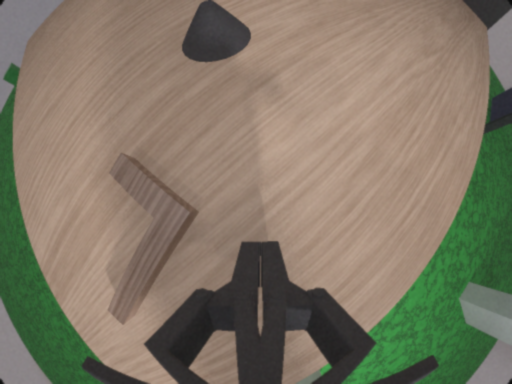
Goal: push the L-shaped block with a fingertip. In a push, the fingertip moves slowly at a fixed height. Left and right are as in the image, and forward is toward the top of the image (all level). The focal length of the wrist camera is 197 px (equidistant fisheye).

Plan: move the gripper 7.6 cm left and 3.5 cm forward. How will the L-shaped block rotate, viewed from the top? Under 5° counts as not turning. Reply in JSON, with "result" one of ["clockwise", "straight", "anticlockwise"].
{"result": "anticlockwise"}
